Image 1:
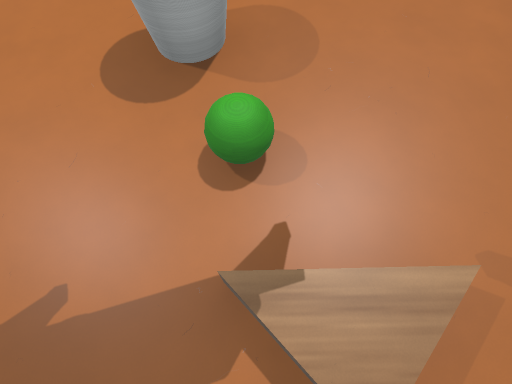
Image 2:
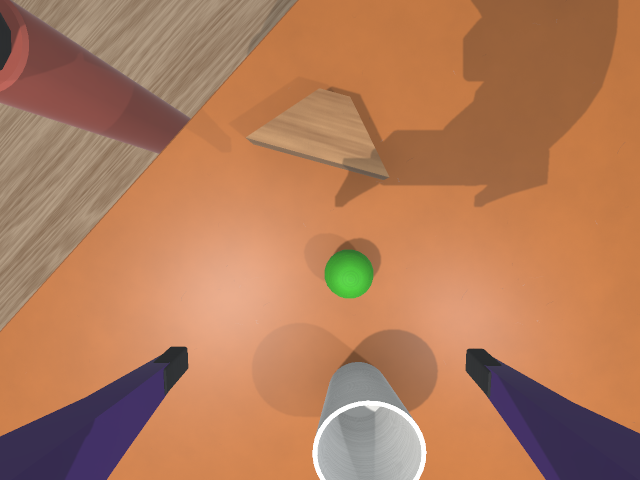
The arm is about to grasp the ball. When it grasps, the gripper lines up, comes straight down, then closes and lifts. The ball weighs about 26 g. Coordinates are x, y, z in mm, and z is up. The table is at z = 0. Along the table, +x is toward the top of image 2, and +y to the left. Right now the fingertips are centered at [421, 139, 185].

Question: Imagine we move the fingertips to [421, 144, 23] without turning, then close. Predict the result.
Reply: It's held firmly, and lifts cleanly.

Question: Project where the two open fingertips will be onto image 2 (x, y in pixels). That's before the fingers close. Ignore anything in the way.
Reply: [261, 271] and [380, 271]

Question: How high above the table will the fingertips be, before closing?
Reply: 23 mm

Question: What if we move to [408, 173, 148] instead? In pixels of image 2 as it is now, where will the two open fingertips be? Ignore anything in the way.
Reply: [154, 346] and [363, 347]

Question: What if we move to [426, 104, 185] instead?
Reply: [279, 345] and [560, 347]

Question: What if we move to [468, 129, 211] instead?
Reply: [178, 241] and [549, 242]

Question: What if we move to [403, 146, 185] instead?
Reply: [173, 401] and [445, 404]

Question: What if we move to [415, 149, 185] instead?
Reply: [164, 371] and [439, 374]

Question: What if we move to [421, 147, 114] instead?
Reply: [226, 302] and [401, 303]

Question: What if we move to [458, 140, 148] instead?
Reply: [215, 248] and [433, 248]
